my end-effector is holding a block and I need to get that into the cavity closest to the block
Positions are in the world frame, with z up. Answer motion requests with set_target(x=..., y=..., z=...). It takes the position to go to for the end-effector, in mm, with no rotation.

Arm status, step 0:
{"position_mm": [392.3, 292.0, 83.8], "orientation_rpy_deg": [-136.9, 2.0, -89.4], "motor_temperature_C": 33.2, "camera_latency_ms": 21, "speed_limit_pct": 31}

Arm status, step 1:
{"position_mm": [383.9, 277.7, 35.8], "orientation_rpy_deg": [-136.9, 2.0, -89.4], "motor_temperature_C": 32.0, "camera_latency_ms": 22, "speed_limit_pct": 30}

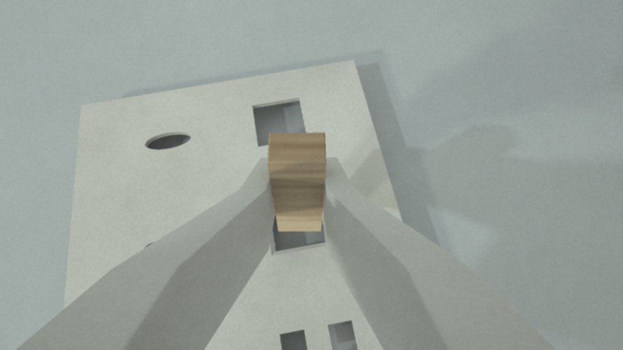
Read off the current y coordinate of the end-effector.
277.7 mm

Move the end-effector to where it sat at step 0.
set_target(x=392.3, y=292.0, z=83.8)

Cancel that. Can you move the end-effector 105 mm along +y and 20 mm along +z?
set_target(x=383.9, y=382.7, z=55.8)
